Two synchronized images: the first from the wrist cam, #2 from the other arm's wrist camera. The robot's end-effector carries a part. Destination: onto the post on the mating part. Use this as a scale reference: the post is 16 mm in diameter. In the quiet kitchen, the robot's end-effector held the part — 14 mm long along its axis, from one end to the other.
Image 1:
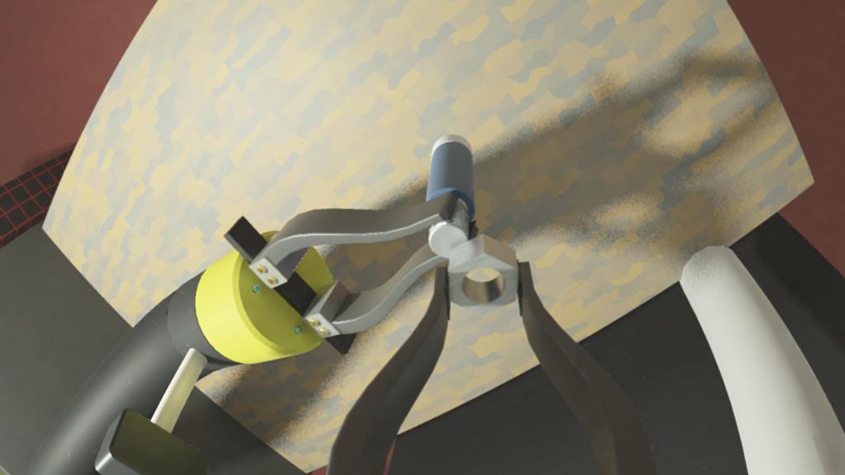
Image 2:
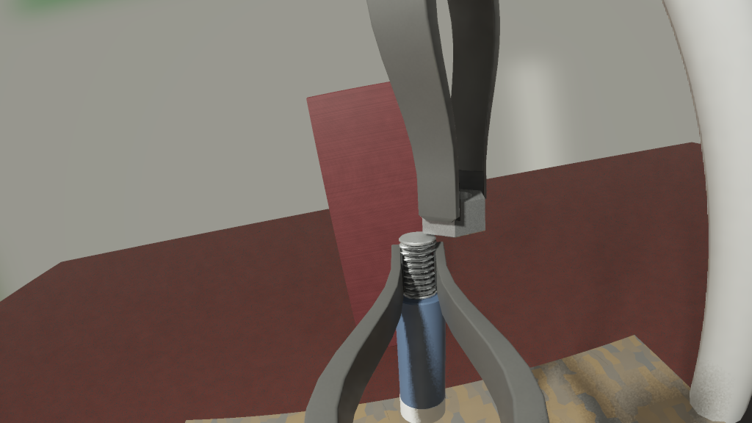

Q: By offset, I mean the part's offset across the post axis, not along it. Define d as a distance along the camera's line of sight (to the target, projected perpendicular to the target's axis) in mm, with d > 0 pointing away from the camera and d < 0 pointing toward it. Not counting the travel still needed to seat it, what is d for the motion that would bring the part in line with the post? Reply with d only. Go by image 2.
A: -7
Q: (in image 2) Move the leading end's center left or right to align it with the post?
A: left
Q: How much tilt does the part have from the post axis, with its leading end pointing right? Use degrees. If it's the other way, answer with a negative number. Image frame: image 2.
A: 0
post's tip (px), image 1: [448, 242]
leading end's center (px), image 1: [482, 265]
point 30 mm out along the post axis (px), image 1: [446, 289]
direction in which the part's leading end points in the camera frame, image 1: [0.07, -0.52, 0.85]
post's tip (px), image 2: [417, 237]
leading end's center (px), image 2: [453, 226]
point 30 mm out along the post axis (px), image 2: [413, 164]
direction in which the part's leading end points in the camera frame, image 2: [0.08, 0.97, 0.25]
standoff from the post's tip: 2 mm
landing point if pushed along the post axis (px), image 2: [453, 231]
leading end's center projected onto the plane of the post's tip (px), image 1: [482, 262]
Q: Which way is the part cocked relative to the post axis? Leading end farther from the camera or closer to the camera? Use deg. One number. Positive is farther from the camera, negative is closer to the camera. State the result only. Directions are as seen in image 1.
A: 0
